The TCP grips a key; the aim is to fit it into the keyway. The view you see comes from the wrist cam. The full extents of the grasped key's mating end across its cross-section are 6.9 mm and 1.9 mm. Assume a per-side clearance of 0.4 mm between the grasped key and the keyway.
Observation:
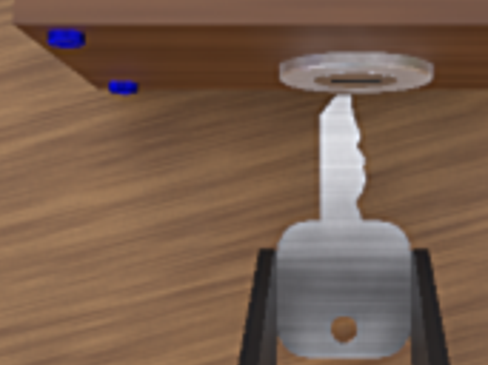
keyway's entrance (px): (355, 80)
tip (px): (343, 96)
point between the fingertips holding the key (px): (343, 283)
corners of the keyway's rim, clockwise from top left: (330, 78), (381, 78), (380, 82), (330, 82)
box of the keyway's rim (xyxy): [330, 78, 381, 82]
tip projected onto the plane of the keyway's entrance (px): (343, 81)
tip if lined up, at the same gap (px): (355, 95)
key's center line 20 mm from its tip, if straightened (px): (343, 226)
